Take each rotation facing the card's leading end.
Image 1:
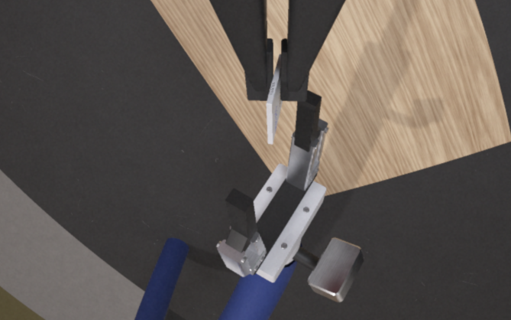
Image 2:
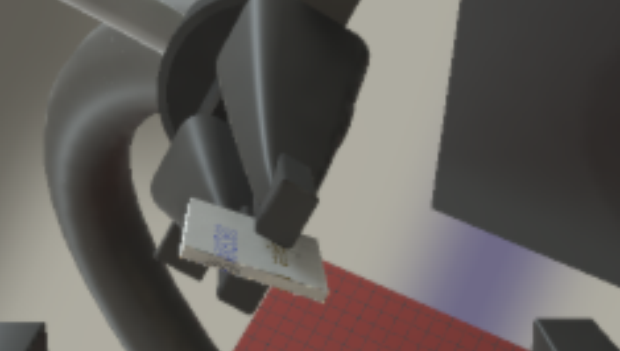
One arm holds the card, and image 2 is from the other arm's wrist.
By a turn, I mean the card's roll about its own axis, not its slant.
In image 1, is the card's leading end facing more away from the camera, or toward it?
away
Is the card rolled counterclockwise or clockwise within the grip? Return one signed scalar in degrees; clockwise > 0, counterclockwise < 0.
-10
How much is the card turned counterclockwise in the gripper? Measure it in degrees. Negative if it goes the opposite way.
+10
